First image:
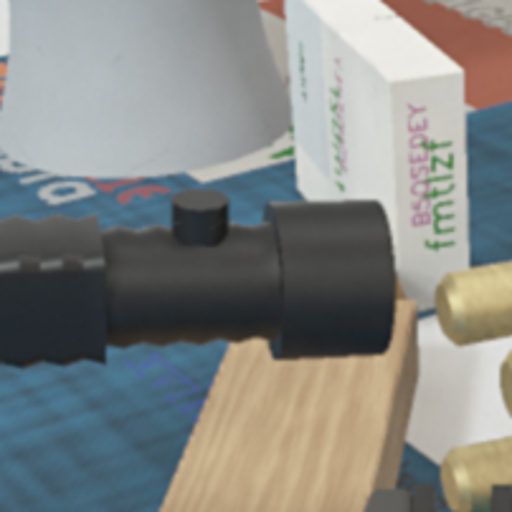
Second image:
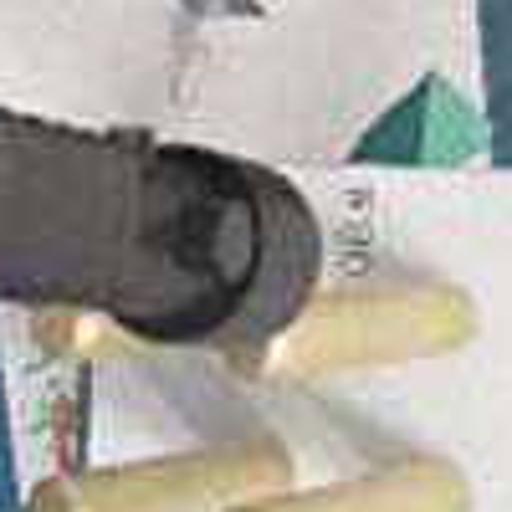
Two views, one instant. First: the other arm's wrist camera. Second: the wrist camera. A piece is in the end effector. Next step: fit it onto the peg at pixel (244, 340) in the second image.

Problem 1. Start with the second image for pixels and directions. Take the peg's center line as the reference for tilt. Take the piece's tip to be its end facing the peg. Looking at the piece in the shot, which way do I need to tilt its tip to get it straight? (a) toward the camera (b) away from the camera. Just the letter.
a

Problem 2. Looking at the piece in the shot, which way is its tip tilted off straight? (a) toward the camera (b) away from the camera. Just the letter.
b

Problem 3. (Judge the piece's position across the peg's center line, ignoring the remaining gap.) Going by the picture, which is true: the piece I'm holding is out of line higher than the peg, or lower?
higher

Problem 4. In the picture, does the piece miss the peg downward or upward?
It misses upward in the picture.

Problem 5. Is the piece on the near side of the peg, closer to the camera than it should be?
Yes

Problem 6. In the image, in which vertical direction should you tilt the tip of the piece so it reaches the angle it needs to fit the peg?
Up
